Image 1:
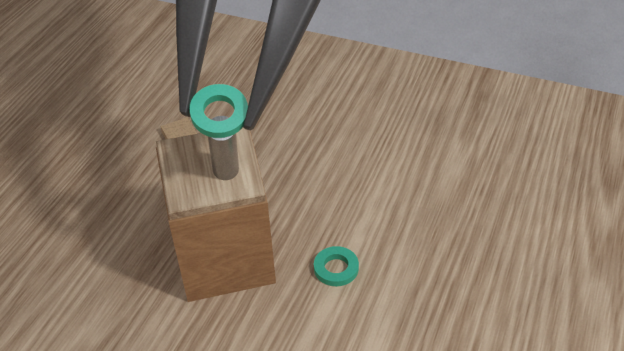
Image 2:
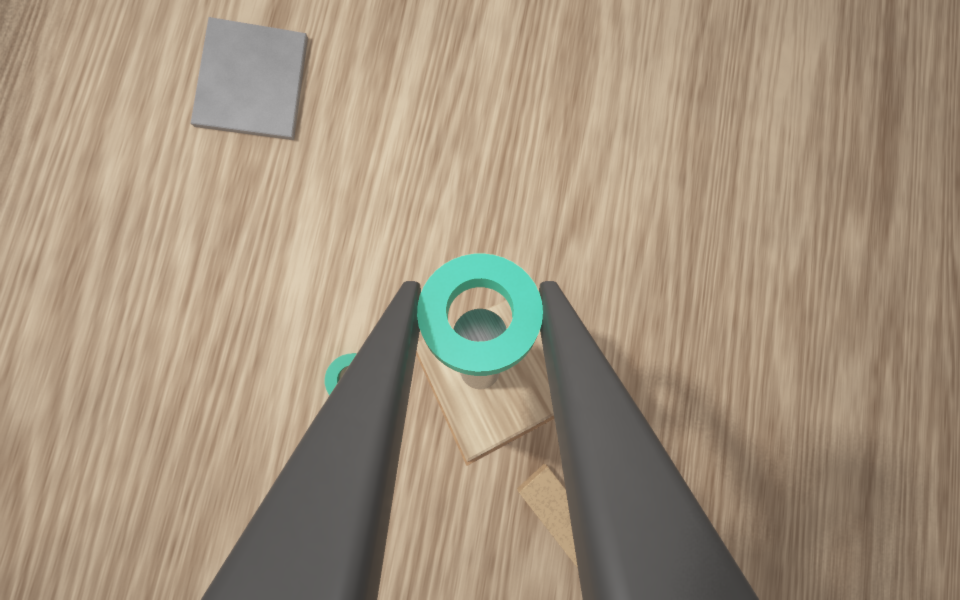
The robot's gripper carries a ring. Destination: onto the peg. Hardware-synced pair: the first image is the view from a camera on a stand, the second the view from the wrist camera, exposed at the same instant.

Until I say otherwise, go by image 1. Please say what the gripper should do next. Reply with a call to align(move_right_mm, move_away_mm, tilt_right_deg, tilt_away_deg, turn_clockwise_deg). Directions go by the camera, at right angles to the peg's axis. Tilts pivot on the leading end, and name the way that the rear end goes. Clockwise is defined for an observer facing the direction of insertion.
align(0.1, 0.1, -1, 0, 0)
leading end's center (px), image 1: (219, 113)
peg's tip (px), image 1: (221, 128)
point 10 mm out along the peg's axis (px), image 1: (220, 119)
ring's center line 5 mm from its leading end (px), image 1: (219, 109)
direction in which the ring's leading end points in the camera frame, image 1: [-0.05, 0.47, 0.88]
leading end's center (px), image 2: (480, 316)
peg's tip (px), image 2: (480, 334)
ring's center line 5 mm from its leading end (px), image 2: (479, 311)
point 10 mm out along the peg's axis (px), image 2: (480, 324)
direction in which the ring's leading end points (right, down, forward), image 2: [0.01, 0.37, 0.93]
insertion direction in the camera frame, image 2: [0.00, 0.38, 0.93]
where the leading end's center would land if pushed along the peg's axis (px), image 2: (480, 333)
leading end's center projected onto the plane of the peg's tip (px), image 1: (221, 128)

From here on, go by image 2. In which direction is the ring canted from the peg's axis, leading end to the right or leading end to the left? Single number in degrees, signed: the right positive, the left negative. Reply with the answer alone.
1

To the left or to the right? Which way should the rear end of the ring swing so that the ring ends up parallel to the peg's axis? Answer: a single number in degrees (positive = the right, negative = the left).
1
